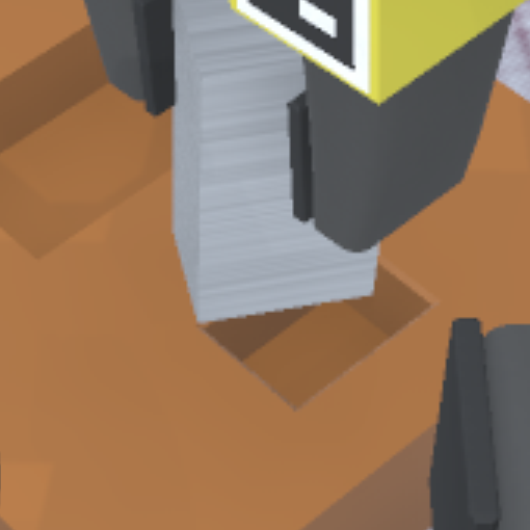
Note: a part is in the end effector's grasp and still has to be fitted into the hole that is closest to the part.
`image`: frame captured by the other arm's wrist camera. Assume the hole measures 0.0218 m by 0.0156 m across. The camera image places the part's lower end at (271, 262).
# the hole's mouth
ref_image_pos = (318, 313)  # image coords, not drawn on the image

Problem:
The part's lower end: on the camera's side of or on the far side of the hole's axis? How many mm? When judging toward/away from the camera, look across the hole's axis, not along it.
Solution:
5.3 mm to the camera's side

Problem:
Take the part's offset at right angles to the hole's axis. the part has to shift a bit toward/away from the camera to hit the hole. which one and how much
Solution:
away, 5.3 mm

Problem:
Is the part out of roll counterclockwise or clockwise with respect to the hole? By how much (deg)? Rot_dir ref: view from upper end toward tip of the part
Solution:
30° clockwise

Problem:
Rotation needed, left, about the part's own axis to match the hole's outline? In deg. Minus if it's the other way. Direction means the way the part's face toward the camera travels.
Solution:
-30

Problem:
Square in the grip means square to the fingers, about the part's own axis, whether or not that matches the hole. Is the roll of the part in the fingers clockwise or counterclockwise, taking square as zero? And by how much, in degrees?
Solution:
30° clockwise

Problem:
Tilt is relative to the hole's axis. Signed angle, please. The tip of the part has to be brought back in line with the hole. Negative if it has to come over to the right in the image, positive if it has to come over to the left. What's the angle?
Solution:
-2°

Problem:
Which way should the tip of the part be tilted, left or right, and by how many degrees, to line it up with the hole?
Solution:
Right, 2 degrees

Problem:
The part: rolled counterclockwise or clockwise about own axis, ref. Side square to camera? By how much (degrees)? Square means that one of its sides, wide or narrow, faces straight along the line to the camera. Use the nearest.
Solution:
16° counterclockwise
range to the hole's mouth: 23.0 cm
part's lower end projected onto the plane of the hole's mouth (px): (270, 348)
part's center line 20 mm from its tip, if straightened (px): (273, 131)
